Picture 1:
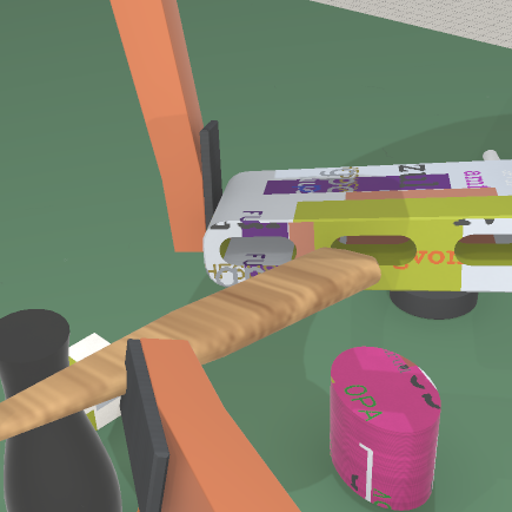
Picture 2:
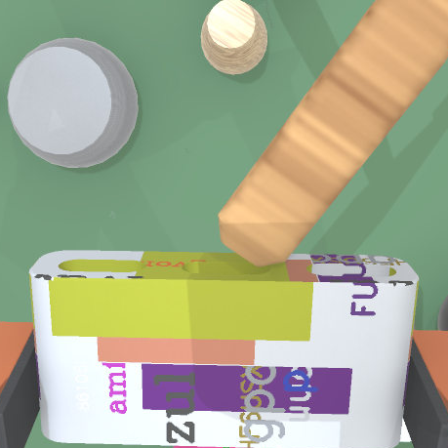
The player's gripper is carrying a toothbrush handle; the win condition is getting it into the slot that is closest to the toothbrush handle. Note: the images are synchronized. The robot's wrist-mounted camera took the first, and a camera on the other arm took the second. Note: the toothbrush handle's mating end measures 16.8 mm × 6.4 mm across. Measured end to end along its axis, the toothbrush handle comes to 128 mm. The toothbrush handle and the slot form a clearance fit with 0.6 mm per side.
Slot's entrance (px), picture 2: (226, 267)
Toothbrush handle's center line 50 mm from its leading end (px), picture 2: (403, 40)

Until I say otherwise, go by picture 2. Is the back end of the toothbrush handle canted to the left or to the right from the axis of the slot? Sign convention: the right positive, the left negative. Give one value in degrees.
34

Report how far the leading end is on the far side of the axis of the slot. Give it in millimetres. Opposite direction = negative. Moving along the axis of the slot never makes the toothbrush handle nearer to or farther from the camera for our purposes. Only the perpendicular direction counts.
1

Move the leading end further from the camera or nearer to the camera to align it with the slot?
Nearer
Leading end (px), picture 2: (240, 252)
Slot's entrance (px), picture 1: (372, 250)
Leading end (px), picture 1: (358, 260)
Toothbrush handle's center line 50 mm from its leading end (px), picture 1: (201, 331)

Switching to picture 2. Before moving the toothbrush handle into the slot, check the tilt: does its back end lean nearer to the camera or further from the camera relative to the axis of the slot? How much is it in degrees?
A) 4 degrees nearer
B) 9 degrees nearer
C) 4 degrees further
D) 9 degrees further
A

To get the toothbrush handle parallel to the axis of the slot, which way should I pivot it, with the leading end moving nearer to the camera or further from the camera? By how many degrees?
Nearer, 4 degrees
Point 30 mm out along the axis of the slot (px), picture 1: (371, 311)
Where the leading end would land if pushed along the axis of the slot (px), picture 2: (240, 266)
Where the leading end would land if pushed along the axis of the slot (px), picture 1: (358, 255)
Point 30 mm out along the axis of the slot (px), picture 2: (228, 118)

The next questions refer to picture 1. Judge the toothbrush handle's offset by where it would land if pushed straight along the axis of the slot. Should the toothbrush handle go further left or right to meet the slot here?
right

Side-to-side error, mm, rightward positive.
-3 mm

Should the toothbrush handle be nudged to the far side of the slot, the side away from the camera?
No

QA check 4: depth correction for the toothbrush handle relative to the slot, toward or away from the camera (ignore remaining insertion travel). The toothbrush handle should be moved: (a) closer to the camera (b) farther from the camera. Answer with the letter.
a
